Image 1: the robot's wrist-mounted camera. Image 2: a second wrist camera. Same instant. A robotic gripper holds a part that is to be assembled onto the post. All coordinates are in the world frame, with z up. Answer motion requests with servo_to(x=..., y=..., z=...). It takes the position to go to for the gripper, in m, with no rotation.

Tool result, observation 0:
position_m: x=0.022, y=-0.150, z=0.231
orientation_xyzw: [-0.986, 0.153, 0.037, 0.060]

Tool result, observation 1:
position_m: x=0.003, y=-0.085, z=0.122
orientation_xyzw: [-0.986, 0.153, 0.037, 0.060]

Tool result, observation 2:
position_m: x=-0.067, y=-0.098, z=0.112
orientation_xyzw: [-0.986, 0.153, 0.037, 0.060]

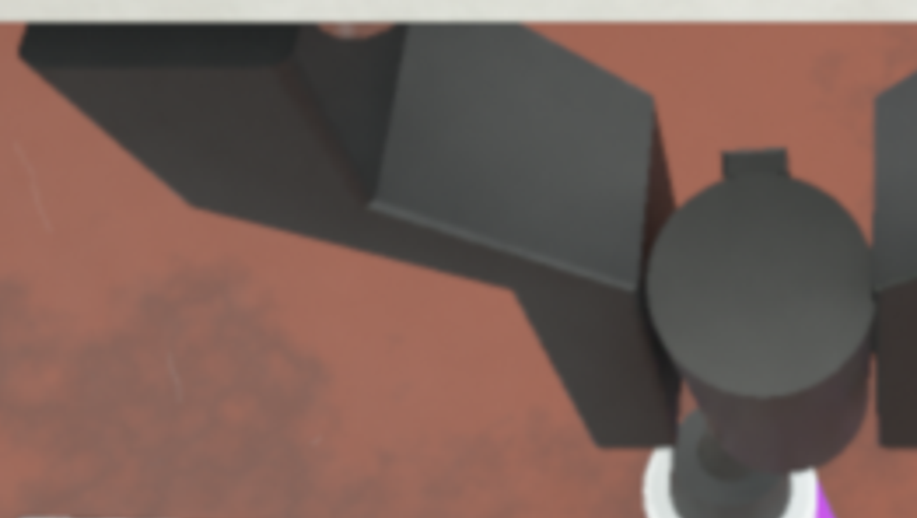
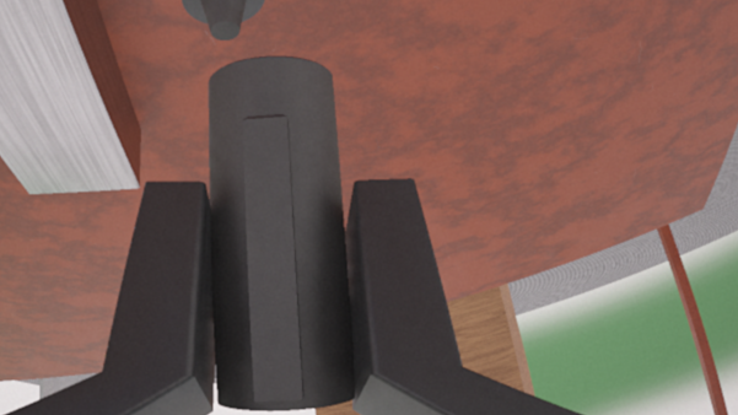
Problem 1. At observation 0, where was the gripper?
x=0.022, y=-0.150, z=0.231

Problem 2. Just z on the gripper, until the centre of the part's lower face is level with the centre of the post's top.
servo_to(x=-0.067, y=-0.098, z=0.103)

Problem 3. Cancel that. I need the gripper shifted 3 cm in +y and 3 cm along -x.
servo_to(x=-0.097, y=-0.068, z=0.112)
